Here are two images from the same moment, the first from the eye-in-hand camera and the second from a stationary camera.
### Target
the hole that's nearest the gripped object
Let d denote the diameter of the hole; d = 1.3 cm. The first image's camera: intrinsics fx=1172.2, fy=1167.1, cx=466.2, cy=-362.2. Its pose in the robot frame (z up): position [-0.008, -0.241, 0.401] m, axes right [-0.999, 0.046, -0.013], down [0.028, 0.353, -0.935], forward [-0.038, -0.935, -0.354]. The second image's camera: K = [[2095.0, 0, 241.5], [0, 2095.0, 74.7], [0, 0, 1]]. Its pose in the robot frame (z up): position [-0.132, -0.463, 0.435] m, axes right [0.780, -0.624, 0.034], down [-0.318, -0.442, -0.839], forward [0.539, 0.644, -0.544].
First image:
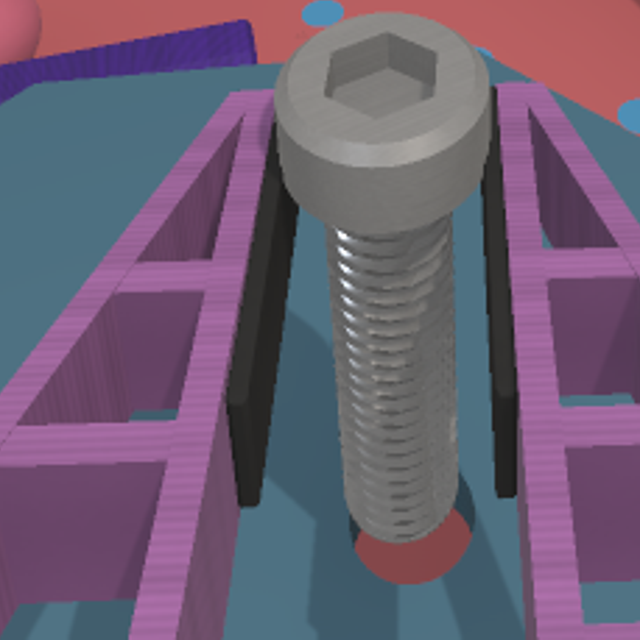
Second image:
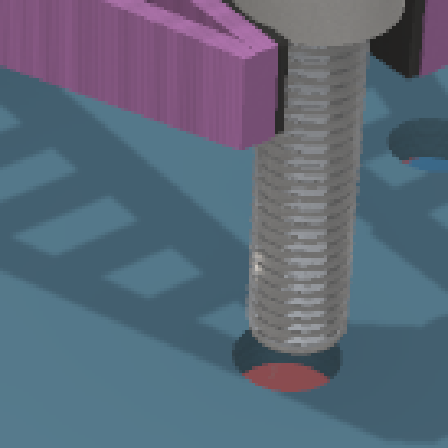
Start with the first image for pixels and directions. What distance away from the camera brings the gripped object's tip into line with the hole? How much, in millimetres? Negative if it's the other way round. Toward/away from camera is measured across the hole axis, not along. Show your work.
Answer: The first image: lower end at (401, 485), hole at (412, 515)
The second image: lower end at (296, 324), hole at (287, 355)
Let g be the gap along the axis, d the offset away from the first image's camera, and s the offset to the right in the first image
s ≈ -1.0 mm
In the first image it looks 2.6 mm out along the axis: 0.54 g + 0.84 d = 2.6
In the second image it looks 3.6 mm out along the axis: 0.76 g - 0.46 d - 0.46 s = 3.6
Solving: g = 4.3 mm, d = 0.3 mm
So: -0.3
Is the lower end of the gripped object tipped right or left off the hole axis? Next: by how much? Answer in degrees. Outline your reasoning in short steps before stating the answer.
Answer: Lower end at (401, 485)
50 mm back along its center line: (382, 96)
If it were straight, that would be at (382, 96)
The difference has a component of 0.0 px right
At about 11.55 px/mm, that's 0.0 / 11.55 = 0.0 mm
Its back end leans asin(0.0 / 50) = 0° that way
So: 0°
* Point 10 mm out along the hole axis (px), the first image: (409, 448)
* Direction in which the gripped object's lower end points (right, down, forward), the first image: [0.01, 0.94, 0.35]
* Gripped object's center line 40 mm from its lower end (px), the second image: (314, 34)
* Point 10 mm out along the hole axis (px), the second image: (291, 288)
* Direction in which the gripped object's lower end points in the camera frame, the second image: [-0.03, 0.84, 0.54]
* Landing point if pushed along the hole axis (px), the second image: (294, 353)
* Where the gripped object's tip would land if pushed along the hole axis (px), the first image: (403, 513)
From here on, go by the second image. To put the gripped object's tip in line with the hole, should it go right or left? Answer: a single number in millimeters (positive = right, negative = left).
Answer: -0.9
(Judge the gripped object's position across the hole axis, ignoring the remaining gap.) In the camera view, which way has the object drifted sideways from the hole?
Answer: To the right
